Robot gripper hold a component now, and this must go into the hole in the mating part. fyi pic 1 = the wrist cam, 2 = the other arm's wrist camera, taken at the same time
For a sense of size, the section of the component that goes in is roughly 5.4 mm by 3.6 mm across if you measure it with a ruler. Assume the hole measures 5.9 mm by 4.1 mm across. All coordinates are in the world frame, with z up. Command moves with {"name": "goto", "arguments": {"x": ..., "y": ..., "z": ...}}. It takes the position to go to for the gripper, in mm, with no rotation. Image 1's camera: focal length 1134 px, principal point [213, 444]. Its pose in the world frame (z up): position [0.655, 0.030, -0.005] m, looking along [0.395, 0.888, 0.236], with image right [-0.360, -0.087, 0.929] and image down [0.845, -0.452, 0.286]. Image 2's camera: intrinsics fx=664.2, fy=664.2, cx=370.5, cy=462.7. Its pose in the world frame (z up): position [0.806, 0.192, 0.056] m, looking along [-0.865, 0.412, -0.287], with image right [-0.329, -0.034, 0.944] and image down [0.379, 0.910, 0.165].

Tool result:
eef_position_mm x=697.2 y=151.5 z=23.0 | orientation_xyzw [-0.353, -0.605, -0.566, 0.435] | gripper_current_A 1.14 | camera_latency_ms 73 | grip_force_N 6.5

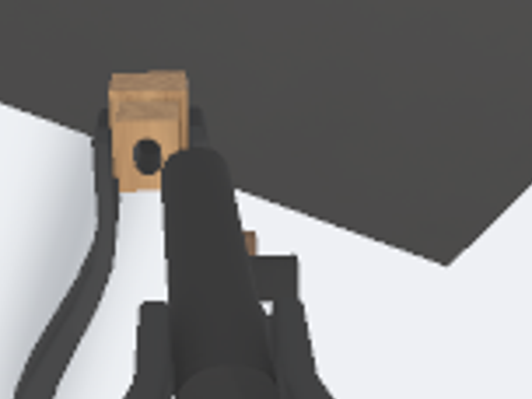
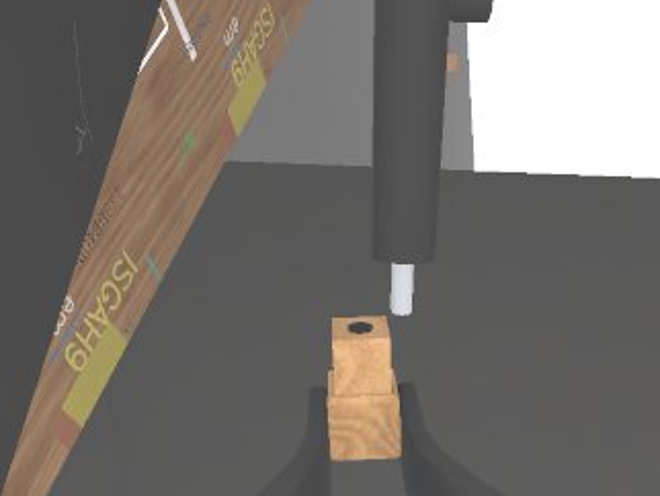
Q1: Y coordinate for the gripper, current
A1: 151.5
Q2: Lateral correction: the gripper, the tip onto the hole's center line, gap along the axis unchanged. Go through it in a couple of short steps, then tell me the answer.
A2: Now at x=697.2 y=151.5 z=23.0
Move by x=2.3 y=0.4 z=-7.1
x: 697.2 + 2.3 = 699.5
y: 151.5 + 0.4 = 151.9
z: 23.0 - 7.1 = 15.9
Final answer: {"name": "goto", "arguments": {"x": 699.5, "y": 151.9, "z": 15.9}}
